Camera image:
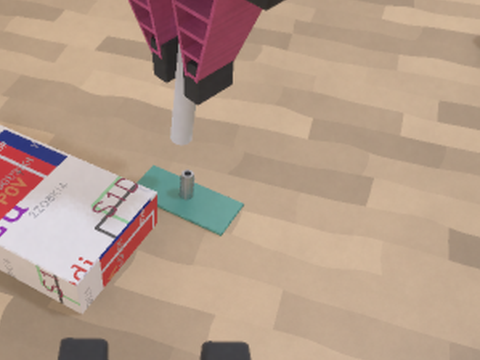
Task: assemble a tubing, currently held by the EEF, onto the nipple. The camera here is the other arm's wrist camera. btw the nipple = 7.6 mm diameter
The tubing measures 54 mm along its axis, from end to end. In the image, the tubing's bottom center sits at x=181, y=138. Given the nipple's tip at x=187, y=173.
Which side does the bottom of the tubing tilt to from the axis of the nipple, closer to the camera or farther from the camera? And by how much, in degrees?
Farther, 3°
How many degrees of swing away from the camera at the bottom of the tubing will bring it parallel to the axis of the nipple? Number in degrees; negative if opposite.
-3
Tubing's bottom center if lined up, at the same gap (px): x=189, y=146
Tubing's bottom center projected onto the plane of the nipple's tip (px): x=179, y=165
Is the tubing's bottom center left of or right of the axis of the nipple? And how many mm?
Left, 4 mm
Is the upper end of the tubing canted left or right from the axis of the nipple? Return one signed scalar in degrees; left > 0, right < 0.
-3
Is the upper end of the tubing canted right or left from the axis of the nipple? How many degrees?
Right, 3°
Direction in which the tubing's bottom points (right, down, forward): [-0.04, 0.55, 0.83]
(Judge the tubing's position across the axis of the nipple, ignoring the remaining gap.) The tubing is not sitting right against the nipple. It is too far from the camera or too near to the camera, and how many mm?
Too far from the camera, by 6 mm.
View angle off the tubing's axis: 48°
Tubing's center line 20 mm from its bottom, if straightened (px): x=182, y=102
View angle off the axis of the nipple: 48°
